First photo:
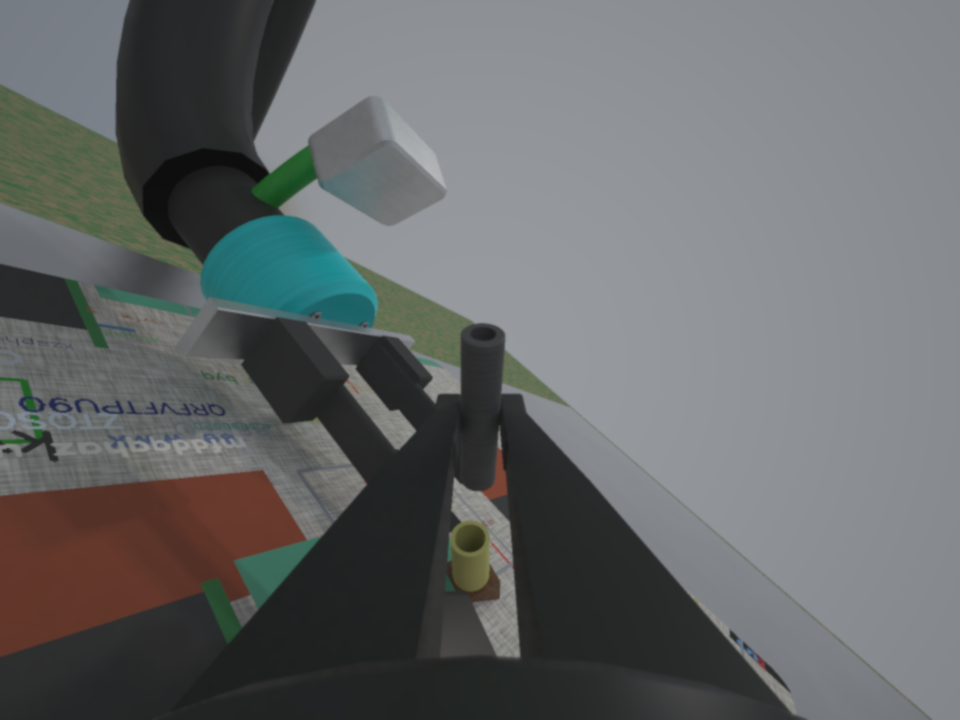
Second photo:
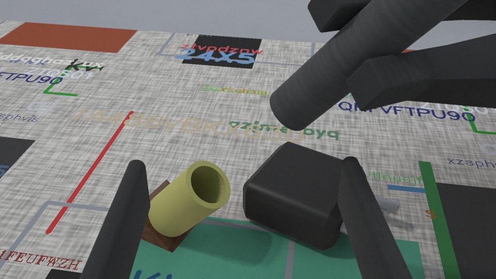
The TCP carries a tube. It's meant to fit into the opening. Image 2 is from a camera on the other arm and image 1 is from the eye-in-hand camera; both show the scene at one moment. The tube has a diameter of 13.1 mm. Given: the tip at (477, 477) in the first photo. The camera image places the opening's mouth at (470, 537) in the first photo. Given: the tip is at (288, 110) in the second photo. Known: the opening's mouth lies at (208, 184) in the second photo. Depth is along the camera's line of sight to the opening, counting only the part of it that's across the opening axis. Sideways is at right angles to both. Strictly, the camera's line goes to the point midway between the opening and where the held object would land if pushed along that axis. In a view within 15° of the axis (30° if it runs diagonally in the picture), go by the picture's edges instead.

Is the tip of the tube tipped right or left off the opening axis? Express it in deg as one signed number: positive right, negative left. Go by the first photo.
-1.6

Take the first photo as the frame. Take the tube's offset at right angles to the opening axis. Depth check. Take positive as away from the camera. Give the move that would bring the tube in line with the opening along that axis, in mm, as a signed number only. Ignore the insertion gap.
+2
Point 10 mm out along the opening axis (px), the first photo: (469, 524)
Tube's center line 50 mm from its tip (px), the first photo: (481, 369)
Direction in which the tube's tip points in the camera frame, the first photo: [-0.03, 0.82, 0.57]
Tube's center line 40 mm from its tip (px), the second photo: (402, 13)
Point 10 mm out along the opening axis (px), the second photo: (224, 171)
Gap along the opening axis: 42 mm
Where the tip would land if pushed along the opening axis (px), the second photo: (209, 173)
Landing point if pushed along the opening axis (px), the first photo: (478, 542)
